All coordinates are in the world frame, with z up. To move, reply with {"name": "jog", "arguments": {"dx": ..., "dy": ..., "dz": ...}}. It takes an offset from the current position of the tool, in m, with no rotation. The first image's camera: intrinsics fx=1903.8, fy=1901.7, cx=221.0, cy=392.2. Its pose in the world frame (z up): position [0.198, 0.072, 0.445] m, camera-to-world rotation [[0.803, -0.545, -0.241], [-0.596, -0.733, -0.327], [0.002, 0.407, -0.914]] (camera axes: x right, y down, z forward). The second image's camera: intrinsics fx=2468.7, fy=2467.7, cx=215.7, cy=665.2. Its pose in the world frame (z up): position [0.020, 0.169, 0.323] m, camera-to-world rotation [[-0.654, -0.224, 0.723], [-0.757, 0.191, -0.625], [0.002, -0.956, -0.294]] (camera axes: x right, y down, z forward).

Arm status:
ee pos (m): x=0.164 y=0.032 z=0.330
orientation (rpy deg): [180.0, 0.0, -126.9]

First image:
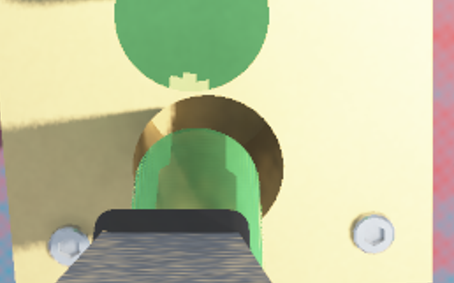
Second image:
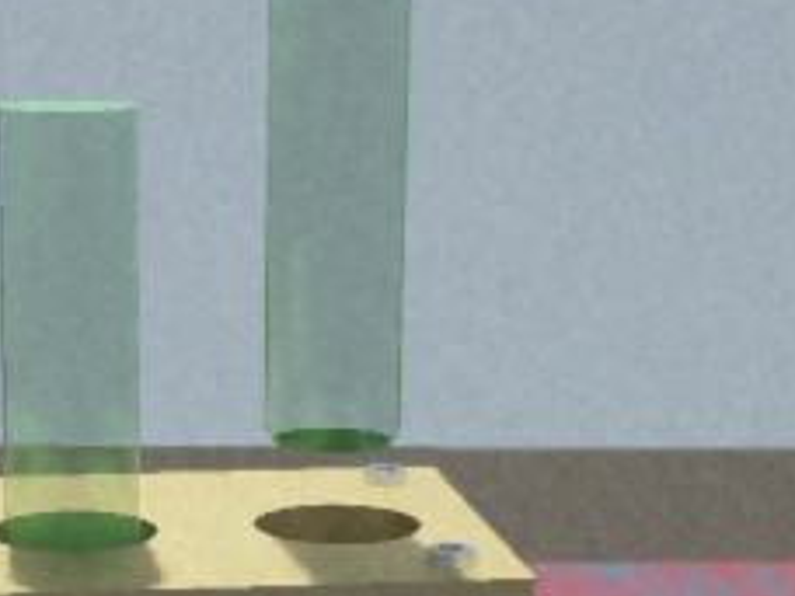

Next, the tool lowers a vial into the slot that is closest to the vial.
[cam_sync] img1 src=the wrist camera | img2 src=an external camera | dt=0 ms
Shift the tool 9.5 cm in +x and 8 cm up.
{"name": "jog", "arguments": {"dx": 0.095, "dy": 0.000, "dz": 0.080}}
